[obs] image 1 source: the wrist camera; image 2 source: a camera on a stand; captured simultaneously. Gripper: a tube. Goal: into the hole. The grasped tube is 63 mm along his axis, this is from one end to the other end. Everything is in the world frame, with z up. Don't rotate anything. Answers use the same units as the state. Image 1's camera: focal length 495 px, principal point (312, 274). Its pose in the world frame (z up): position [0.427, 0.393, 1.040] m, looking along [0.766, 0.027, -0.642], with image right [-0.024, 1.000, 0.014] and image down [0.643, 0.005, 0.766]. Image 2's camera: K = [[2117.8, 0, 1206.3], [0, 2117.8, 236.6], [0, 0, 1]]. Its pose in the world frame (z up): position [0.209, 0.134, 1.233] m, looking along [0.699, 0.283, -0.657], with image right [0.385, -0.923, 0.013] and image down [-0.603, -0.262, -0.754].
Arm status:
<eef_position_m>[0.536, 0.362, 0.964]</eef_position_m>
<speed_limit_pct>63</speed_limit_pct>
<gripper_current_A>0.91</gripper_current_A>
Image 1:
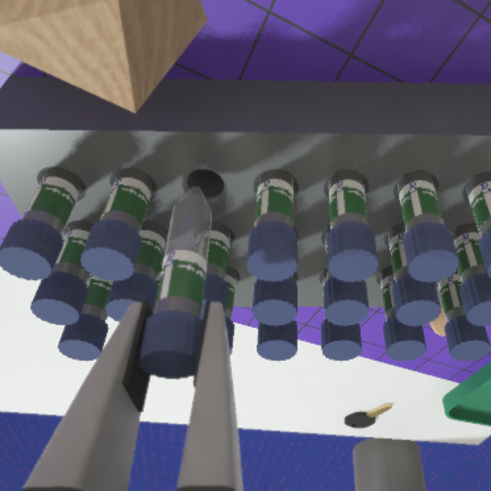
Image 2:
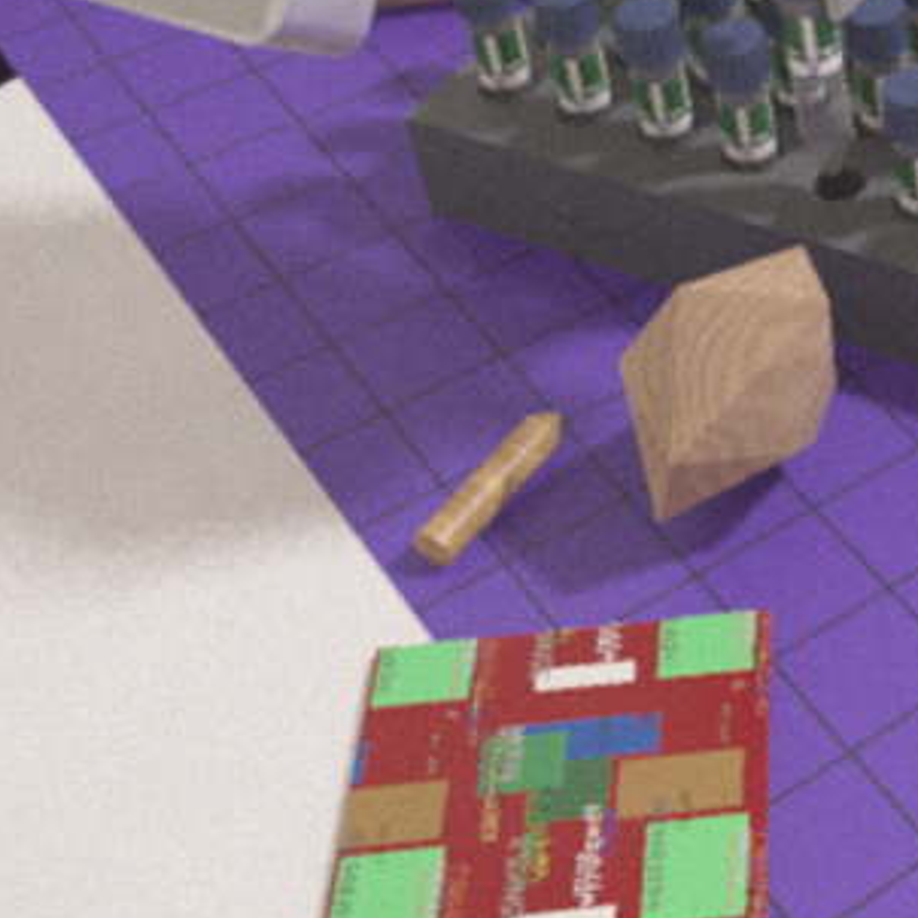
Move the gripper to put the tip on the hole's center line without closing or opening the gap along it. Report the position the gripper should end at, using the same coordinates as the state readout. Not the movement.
[0.540, 0.364, 0.964]
